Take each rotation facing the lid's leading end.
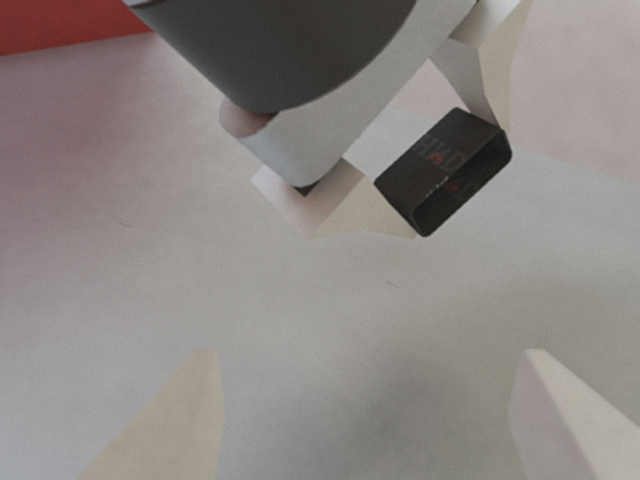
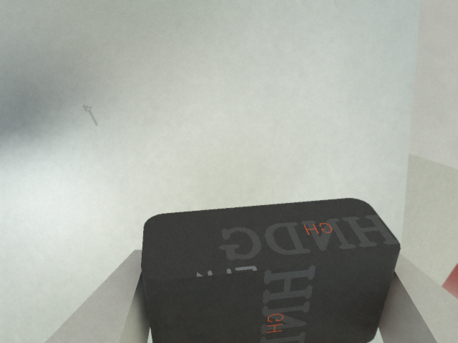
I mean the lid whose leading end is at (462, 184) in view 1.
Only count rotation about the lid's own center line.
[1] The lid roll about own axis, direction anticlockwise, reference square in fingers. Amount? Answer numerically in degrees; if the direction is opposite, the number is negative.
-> -8

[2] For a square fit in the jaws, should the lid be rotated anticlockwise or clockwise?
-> anticlockwise
